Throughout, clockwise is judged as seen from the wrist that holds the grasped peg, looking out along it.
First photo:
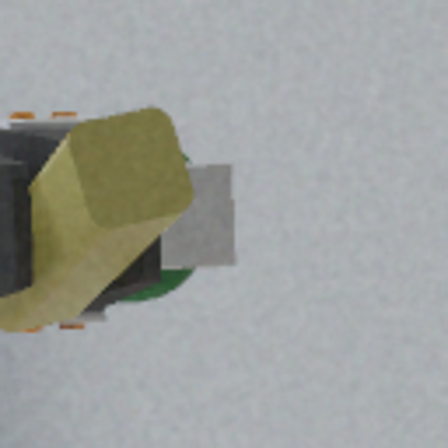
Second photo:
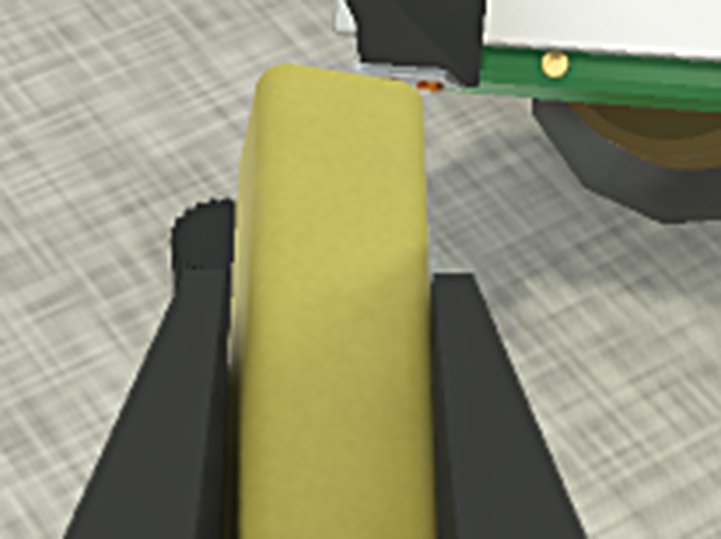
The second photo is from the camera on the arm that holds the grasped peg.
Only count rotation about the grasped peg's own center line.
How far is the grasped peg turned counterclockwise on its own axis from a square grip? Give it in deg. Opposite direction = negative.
-11
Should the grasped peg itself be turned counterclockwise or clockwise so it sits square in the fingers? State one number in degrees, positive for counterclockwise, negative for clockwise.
11
